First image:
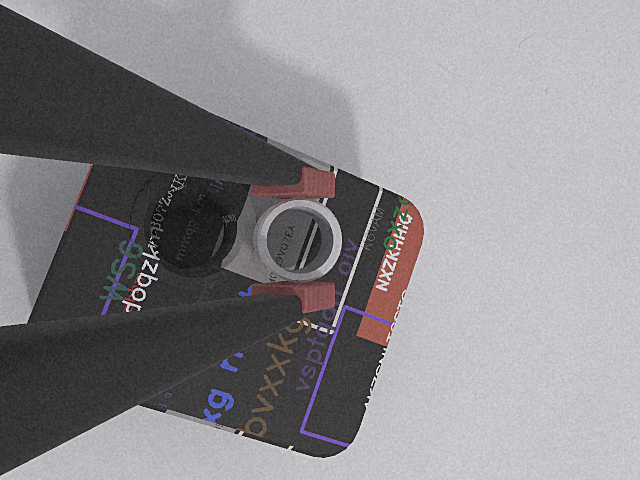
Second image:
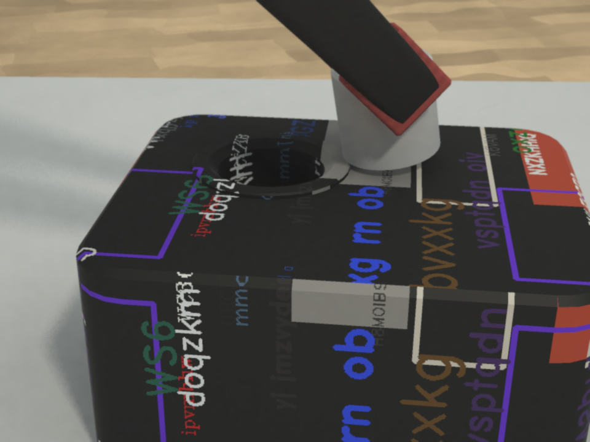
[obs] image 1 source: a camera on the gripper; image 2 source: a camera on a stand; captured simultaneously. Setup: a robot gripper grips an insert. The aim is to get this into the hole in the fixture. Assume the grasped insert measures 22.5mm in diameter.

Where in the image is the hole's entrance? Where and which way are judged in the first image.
(195, 227)

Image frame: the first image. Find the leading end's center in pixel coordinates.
(291, 239)

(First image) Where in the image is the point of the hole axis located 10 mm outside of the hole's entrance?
(201, 226)

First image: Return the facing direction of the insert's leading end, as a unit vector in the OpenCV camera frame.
[-0.15, -0.01, 0.99]

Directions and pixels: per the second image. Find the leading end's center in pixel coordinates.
(391, 147)

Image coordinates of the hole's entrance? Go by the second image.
(271, 160)

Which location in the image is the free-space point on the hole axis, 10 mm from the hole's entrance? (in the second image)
(270, 119)

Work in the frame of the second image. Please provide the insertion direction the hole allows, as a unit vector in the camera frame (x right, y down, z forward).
[-0.01, 0.89, 0.45]

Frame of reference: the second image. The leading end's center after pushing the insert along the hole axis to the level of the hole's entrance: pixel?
(390, 155)

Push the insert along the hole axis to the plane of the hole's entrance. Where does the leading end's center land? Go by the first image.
(289, 239)

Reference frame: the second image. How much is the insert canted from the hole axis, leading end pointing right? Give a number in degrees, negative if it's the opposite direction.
+9

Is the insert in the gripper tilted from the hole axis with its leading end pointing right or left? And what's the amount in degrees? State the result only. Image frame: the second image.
Right, 9 degrees

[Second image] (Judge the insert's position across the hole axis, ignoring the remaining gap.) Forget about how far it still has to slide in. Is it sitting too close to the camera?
No

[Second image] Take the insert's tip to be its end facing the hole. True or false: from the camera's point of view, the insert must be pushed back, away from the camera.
False

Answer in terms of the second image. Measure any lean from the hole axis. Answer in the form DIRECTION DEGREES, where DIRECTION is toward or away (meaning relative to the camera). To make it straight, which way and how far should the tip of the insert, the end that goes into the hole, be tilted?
toward 3

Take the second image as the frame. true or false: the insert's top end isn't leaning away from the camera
true

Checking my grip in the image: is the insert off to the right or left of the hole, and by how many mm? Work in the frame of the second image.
Right, 27.4 mm

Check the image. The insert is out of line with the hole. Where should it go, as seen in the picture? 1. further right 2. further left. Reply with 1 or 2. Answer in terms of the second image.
2

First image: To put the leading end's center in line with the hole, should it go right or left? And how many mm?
Left, 27.6 mm

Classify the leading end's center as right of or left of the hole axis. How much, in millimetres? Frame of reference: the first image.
Right, 27.6 mm
